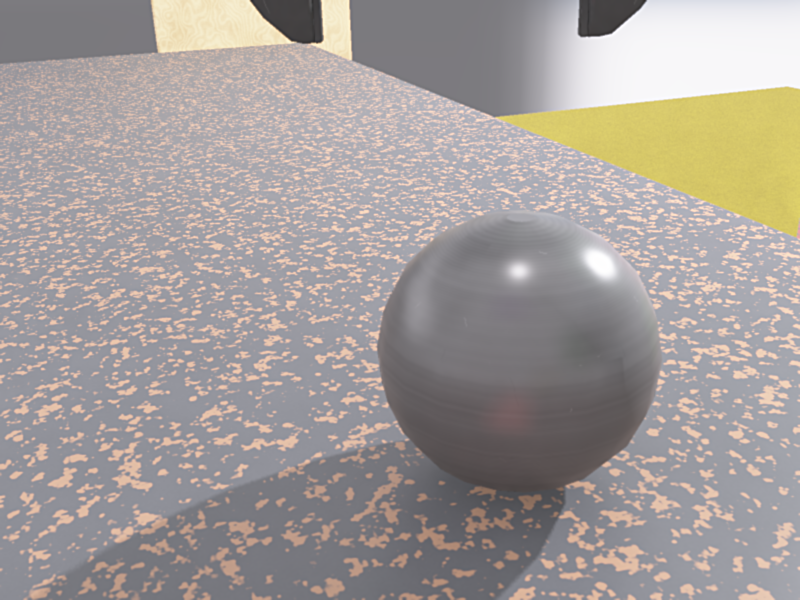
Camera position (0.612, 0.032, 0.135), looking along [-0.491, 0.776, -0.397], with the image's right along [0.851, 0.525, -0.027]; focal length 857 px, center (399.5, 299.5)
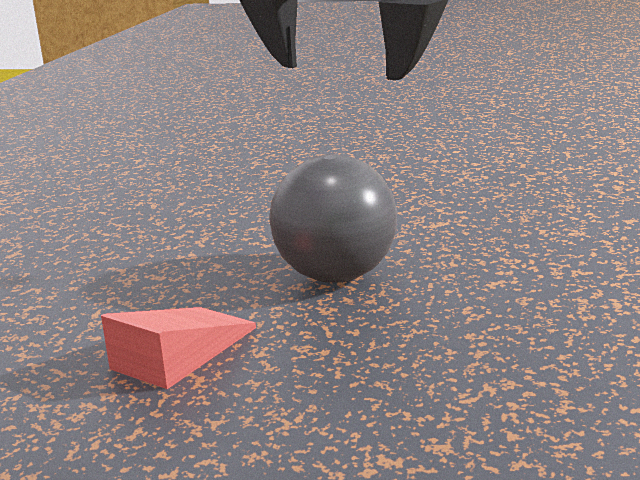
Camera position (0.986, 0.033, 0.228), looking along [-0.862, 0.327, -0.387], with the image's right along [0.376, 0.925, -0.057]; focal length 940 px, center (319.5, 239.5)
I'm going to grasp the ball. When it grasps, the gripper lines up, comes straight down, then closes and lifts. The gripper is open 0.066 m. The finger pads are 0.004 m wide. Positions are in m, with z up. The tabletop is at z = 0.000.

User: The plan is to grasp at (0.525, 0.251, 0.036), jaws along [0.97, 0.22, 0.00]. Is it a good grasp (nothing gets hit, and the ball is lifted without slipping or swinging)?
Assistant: No

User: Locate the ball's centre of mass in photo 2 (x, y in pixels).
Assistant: (333, 218)
